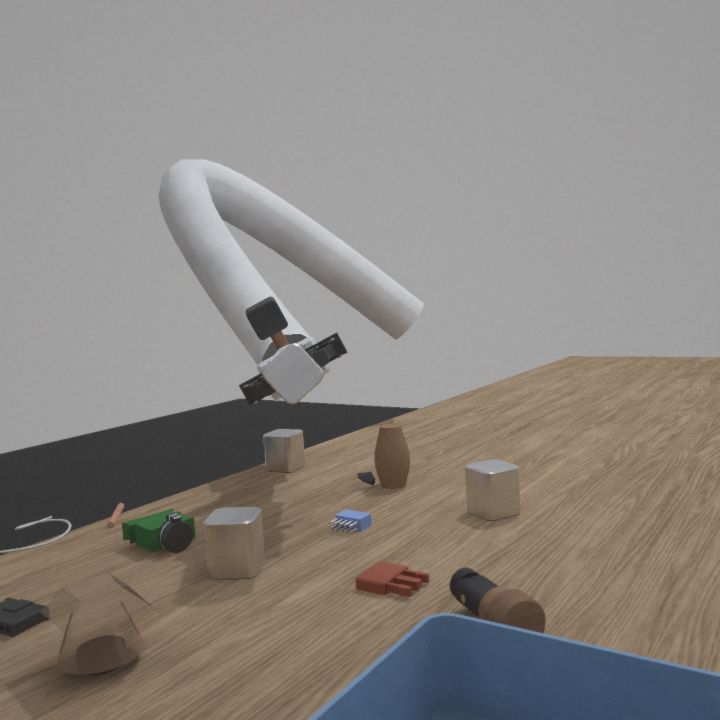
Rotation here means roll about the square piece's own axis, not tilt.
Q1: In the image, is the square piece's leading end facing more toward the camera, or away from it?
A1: toward
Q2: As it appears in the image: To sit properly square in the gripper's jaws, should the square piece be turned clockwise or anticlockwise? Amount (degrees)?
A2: 14 degrees clockwise
